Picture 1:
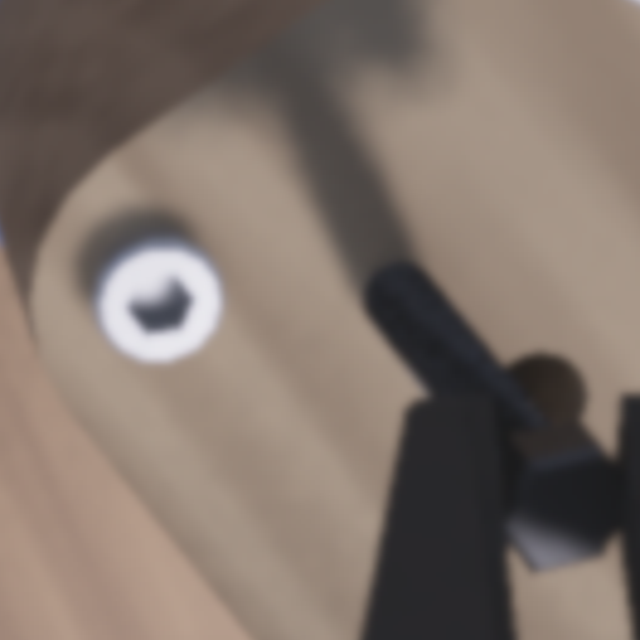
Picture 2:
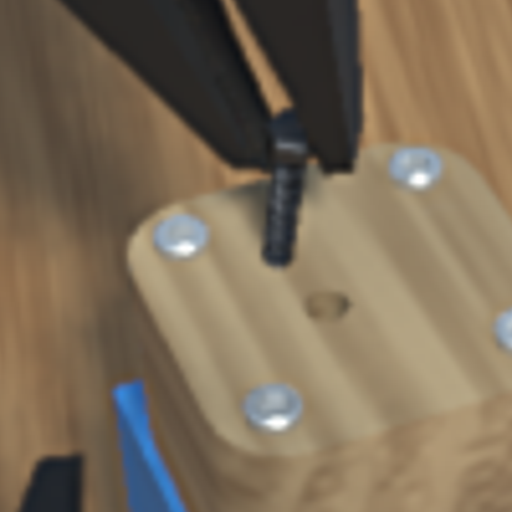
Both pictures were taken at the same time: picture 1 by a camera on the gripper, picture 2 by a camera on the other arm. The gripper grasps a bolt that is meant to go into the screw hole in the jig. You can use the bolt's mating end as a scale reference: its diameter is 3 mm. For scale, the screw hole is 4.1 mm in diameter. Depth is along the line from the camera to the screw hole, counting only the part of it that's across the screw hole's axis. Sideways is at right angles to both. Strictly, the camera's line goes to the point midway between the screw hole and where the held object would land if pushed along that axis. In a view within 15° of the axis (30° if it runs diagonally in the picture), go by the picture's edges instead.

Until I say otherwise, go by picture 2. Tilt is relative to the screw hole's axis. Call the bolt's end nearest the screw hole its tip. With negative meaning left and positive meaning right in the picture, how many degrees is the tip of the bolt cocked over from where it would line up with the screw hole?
-8°
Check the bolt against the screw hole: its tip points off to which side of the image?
Left
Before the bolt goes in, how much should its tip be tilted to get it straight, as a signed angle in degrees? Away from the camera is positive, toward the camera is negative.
-7°
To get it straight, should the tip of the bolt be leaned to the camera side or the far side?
Lean it 7° to the camera side.
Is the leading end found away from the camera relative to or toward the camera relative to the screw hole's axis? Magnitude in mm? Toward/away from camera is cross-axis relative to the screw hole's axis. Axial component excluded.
6.4 mm away
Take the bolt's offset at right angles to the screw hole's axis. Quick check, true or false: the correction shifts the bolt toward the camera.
True
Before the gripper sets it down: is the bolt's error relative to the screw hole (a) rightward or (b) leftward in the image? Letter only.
b
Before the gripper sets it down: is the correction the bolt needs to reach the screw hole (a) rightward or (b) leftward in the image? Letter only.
a
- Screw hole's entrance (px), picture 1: [536, 400]
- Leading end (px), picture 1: [396, 293]
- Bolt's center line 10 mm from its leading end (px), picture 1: [494, 418]
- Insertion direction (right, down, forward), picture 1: [-0.13, -0.35, 0.93]
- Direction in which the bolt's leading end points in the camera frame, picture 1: [-0.29, -0.42, 0.86]
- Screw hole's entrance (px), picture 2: [326, 305]
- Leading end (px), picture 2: [277, 257]
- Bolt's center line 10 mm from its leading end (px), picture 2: [287, 182]
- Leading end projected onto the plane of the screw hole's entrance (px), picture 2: [277, 260]
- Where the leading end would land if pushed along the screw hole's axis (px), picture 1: [393, 289]
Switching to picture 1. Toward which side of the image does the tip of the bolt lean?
Left
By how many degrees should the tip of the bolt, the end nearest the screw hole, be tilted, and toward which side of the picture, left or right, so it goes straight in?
6° to the right
